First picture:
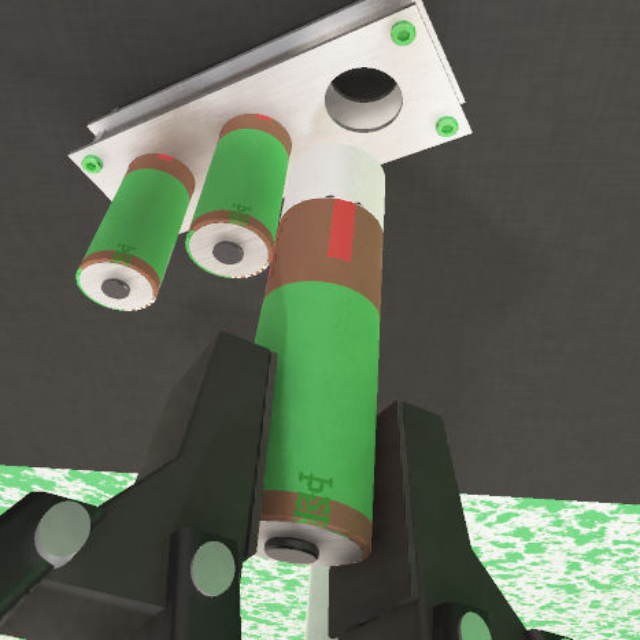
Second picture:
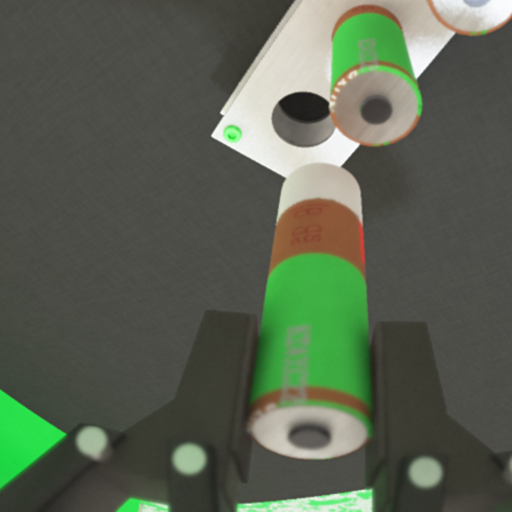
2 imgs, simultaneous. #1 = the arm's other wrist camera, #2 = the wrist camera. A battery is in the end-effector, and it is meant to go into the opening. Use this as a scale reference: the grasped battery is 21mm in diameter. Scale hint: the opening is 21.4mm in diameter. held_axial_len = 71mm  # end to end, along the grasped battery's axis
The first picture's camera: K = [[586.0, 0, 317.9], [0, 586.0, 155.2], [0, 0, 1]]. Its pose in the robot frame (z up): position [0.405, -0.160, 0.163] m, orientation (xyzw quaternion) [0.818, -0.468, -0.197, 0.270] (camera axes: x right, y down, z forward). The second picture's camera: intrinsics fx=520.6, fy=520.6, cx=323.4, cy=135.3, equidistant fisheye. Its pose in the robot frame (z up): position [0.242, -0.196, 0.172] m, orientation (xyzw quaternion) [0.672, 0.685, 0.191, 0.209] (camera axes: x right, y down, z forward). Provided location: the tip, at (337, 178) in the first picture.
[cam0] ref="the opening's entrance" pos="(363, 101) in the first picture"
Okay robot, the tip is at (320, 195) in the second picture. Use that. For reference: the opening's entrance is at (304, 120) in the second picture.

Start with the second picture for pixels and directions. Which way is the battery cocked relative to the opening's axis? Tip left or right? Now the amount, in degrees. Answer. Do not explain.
0.1° left

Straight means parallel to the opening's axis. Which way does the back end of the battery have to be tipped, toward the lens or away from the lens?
Away from the lens

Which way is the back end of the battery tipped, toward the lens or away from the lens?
Toward the lens
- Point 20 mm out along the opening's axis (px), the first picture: (362, 146)
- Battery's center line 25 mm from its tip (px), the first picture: (326, 270)
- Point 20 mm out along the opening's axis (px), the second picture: (299, 156)
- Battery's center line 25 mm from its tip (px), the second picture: (318, 258)
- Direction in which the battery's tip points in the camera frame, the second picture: [0.02, -0.48, 0.88]
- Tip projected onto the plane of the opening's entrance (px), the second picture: (324, 123)
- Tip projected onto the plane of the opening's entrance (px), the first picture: (343, 88)

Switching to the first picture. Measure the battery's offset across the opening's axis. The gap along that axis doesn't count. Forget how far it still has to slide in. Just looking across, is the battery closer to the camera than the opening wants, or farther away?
closer

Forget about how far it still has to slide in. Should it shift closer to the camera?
No
